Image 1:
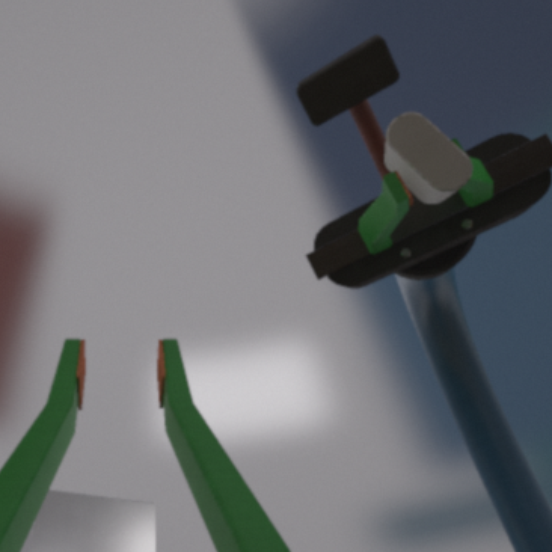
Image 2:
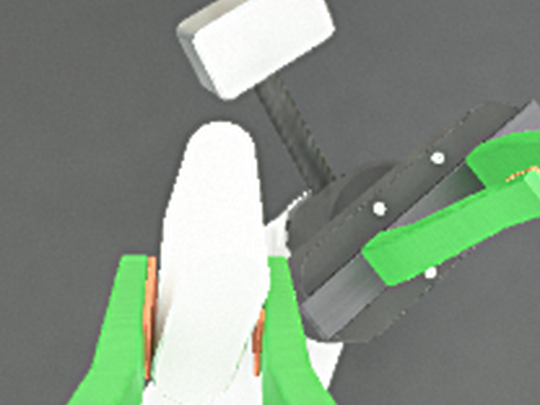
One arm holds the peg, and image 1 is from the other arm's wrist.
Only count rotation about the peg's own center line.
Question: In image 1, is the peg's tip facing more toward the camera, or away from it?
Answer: toward
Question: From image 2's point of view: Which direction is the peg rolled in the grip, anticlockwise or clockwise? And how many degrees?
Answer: 16 degrees clockwise
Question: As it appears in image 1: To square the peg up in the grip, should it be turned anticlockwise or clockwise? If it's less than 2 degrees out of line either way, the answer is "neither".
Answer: clockwise
